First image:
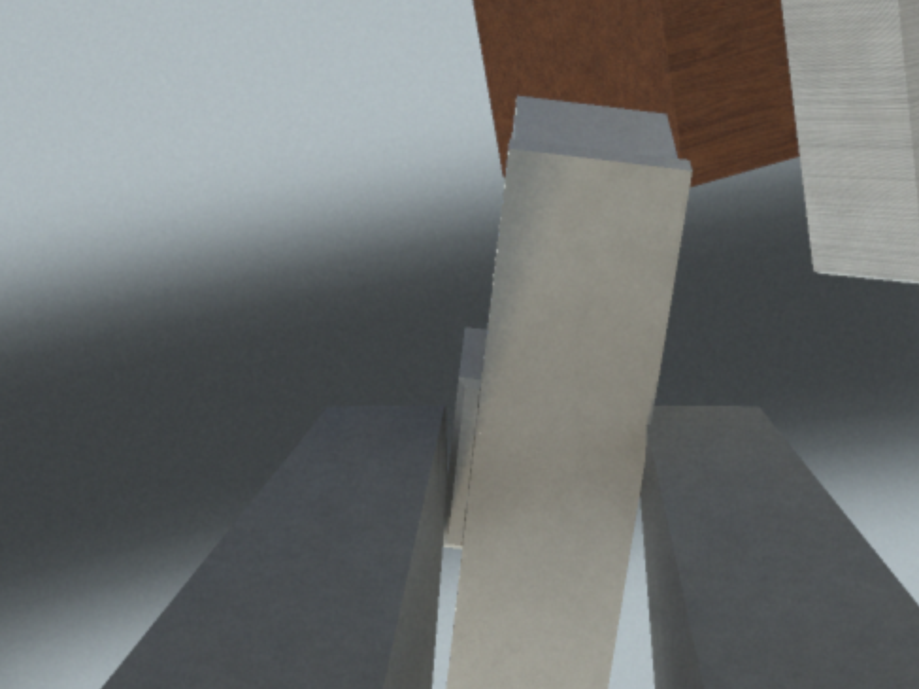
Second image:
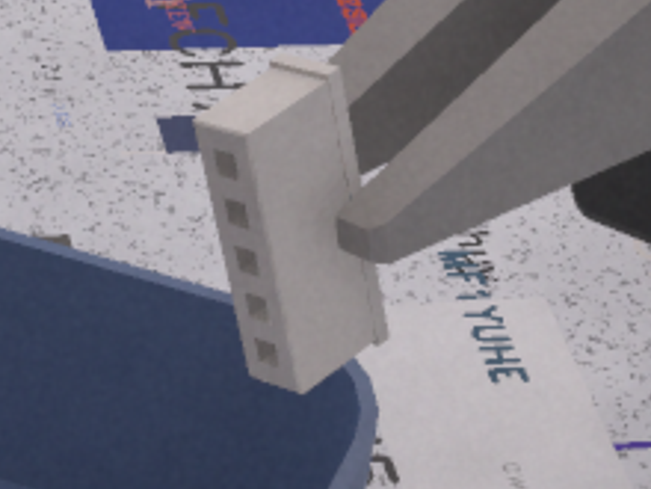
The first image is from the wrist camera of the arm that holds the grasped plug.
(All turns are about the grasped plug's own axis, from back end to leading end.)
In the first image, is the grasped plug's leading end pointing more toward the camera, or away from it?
Away
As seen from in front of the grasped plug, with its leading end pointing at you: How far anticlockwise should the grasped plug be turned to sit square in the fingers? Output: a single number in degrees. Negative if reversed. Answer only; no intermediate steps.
-7
